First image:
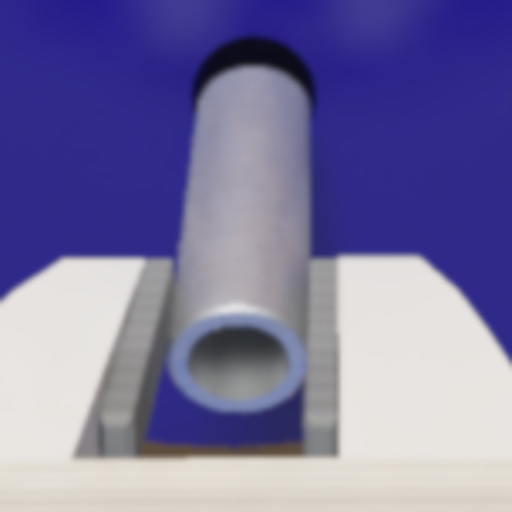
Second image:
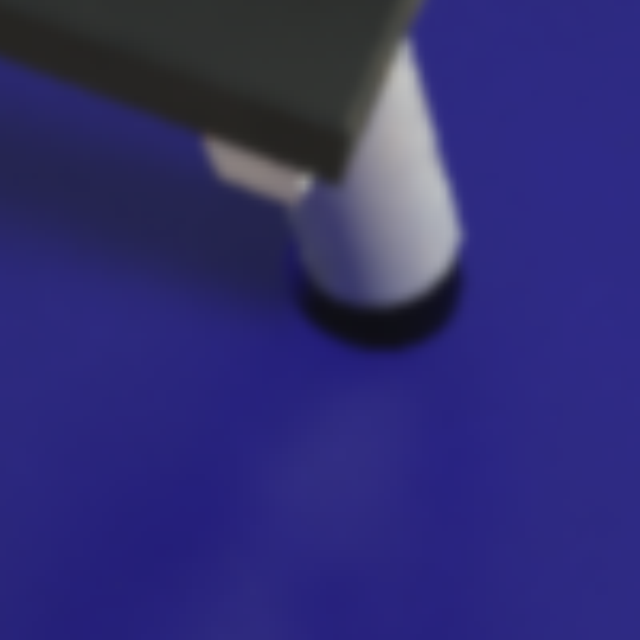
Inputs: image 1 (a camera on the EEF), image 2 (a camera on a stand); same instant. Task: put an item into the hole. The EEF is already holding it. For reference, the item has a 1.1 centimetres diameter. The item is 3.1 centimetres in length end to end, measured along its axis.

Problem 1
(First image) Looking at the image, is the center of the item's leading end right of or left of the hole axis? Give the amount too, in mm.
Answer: 0 mm
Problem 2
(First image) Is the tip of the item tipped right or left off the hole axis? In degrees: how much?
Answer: left, 4°
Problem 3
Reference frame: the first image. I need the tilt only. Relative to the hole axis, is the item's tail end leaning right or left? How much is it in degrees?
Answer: right, 4°
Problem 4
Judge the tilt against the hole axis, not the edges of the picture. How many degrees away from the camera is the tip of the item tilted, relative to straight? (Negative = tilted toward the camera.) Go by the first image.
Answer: -16°
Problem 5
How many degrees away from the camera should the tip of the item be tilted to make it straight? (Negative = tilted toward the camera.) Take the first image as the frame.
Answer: 16°
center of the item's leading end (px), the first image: (253, 113)
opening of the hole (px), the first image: (253, 96)
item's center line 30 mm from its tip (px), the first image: (239, 349)
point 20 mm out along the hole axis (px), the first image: (240, 174)
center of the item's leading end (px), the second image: (379, 240)
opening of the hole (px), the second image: (373, 273)
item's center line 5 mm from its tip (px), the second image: (367, 198)
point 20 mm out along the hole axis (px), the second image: (405, 122)
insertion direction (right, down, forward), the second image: [0.00, 0.66, 0.75]
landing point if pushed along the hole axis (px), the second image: (372, 276)
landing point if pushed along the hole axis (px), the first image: (256, 97)
